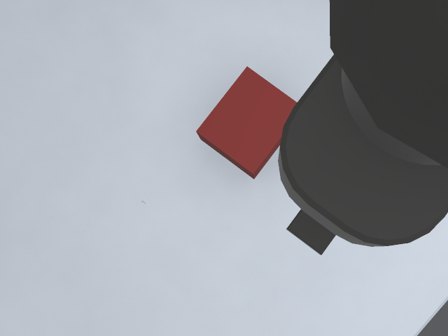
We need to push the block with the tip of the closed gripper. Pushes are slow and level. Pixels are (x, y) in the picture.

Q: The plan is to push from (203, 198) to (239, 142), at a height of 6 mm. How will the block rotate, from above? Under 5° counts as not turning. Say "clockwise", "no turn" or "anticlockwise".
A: no turn
